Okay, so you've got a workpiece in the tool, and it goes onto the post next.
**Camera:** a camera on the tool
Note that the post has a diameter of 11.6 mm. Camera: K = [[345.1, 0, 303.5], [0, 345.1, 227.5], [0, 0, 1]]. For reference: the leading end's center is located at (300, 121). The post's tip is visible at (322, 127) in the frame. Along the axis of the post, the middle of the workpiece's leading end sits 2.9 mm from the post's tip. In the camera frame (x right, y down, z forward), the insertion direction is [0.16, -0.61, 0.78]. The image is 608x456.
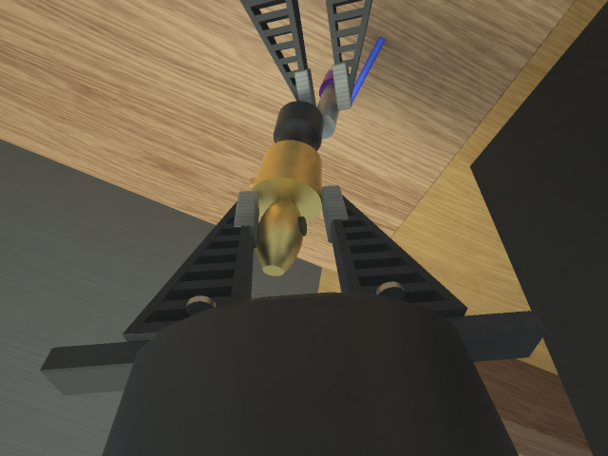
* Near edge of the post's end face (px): (327, 115)
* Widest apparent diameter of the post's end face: 25 px
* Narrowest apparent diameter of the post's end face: 24 px
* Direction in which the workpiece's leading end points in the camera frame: [0.11, -0.80, 0.59]
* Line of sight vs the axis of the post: 22.7°
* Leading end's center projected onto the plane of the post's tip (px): (301, 118)
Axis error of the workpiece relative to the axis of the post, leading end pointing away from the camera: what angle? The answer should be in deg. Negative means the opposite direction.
-13.6
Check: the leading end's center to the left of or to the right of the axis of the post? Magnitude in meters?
Left, 0.0101 m
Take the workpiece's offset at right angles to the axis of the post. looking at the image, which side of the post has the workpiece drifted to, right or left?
left
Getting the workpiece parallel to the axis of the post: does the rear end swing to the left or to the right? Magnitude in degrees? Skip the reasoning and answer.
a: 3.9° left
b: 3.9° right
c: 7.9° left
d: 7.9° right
c
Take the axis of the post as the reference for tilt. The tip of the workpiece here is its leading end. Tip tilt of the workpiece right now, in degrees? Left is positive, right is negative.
+7.9°
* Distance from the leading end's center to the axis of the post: 0.0101 m
